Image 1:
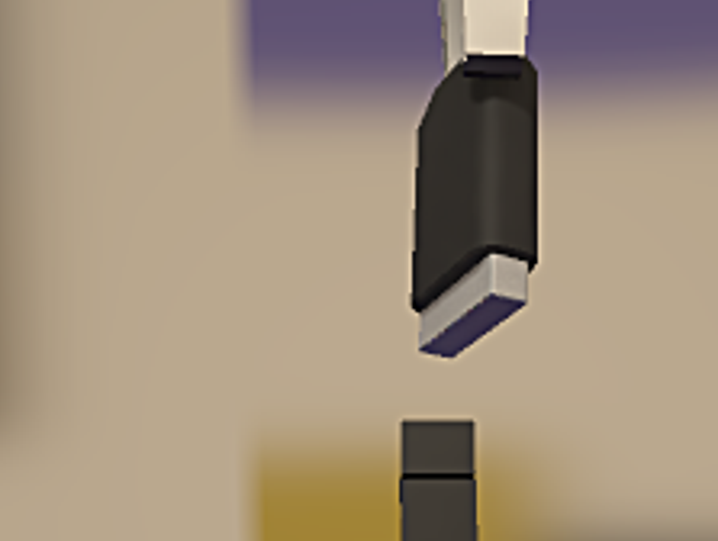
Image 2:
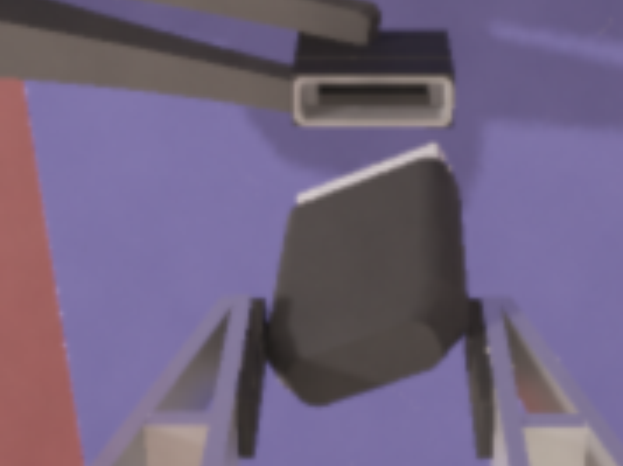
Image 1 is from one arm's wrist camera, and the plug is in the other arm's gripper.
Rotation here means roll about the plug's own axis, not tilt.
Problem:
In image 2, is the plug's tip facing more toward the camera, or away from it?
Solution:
Away
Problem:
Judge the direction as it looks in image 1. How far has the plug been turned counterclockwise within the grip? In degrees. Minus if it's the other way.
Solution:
-24
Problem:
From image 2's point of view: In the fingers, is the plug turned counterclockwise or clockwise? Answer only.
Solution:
Counterclockwise
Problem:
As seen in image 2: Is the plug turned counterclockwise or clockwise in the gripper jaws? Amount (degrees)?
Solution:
24 degrees counterclockwise
